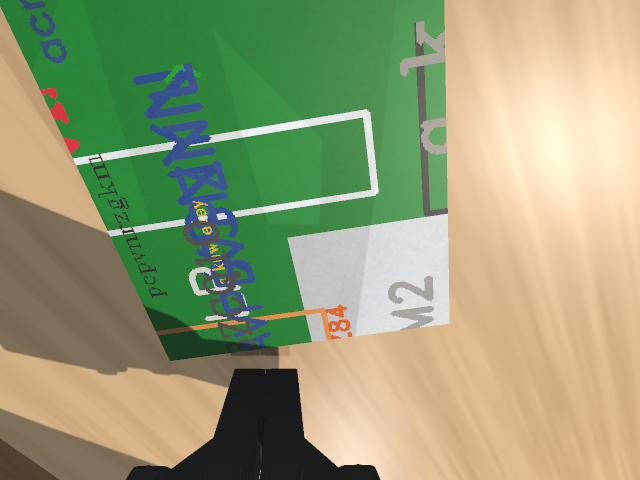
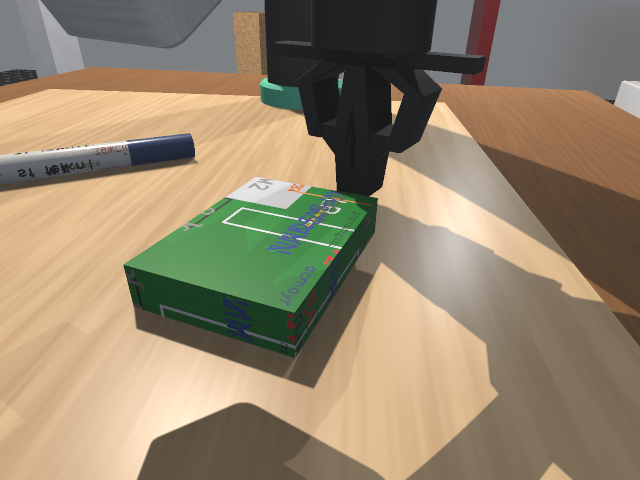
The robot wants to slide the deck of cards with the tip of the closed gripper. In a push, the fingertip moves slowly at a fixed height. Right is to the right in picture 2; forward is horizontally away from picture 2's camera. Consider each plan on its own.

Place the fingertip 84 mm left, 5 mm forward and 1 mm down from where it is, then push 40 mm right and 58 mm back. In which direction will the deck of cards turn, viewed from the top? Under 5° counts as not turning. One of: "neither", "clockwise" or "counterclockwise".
clockwise

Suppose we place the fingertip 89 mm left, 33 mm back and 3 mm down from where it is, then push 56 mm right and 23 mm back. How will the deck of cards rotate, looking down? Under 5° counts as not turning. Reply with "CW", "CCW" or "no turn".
CW

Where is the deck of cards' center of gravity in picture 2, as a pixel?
(270, 245)

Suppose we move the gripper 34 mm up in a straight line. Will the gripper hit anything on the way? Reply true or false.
false

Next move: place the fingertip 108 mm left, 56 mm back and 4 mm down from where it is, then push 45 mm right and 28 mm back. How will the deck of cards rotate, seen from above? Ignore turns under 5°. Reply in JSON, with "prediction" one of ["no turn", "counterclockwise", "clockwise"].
{"prediction": "counterclockwise"}

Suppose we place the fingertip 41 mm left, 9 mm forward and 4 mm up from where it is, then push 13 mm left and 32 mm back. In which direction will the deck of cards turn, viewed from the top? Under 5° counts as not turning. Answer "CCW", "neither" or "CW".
CCW
